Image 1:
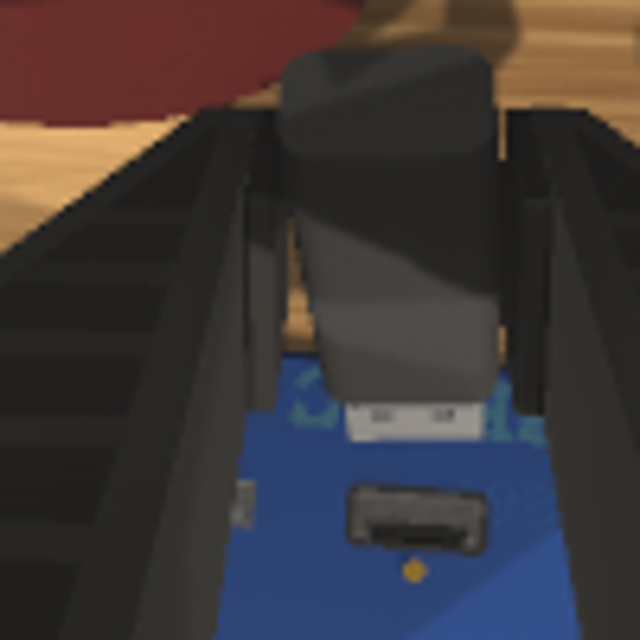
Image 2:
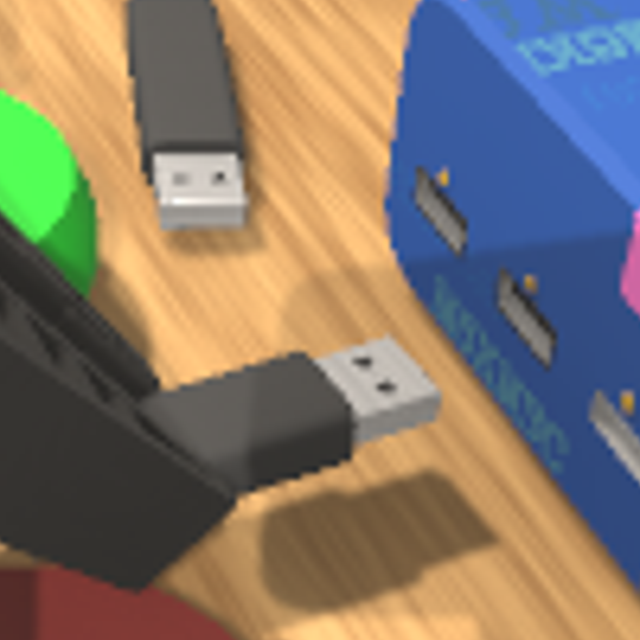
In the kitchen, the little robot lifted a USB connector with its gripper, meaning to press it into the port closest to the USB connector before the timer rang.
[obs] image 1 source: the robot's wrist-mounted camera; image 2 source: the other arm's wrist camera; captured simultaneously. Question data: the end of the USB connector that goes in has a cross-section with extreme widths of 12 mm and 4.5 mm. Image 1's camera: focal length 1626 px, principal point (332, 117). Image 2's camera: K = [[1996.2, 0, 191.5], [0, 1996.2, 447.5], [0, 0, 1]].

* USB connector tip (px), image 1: (415, 417)
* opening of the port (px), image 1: (417, 518)
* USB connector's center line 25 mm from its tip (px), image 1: (403, 291)
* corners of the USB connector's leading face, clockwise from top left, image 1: (350, 395), (480, 393), (482, 440), (349, 441)
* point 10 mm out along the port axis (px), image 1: (420, 482)
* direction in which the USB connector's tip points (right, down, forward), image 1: [0.08, 0.55, 0.83]
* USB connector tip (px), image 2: (415, 377)
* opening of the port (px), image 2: (525, 317)
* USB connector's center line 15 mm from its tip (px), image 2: (304, 411)
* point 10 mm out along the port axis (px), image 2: (451, 336)
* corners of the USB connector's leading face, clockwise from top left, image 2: (391, 334), (443, 390), (439, 420), (388, 363)
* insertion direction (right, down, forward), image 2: [0.92, -0.24, 0.30]
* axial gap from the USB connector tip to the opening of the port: 1.5 cm
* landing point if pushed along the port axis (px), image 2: (522, 349)
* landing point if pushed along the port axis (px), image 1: (411, 474)

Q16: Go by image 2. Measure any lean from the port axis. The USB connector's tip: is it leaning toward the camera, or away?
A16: away

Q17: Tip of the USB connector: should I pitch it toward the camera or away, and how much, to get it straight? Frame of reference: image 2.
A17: Toward, 2°

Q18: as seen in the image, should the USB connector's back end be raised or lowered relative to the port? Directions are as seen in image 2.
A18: it should be raised.

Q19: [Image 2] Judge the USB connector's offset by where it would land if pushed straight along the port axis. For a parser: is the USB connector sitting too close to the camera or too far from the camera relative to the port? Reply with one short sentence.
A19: It is too far from the camera.

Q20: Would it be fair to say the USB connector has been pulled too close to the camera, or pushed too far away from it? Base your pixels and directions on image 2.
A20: pushed

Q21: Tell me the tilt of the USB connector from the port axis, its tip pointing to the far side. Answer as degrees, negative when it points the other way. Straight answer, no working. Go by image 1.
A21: 0
